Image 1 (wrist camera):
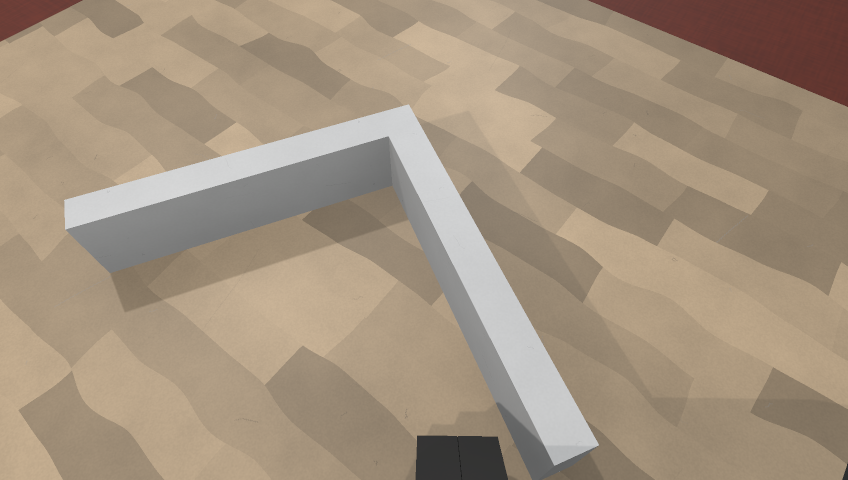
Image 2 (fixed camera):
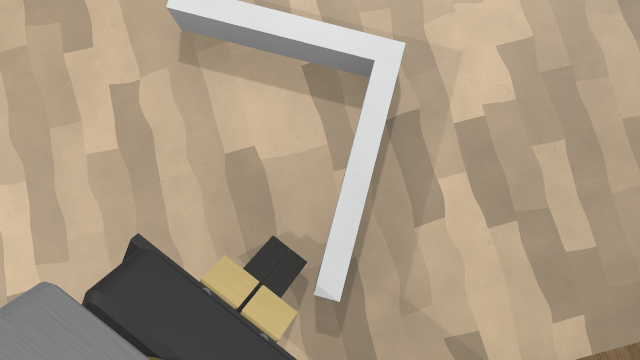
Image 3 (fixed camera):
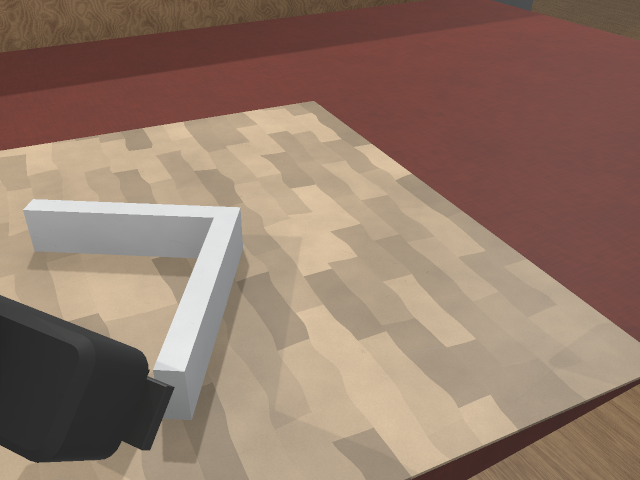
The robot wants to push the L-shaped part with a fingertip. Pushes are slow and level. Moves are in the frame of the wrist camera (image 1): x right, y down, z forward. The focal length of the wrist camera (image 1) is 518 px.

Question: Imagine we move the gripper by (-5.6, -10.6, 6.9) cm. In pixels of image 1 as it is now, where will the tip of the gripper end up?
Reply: (321, 156)

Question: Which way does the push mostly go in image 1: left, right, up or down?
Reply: up

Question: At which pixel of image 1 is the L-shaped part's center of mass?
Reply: (359, 232)

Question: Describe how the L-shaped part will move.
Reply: It slides along with almost no turn.

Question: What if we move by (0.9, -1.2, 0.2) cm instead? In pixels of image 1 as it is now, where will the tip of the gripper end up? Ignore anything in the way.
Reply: (485, 418)
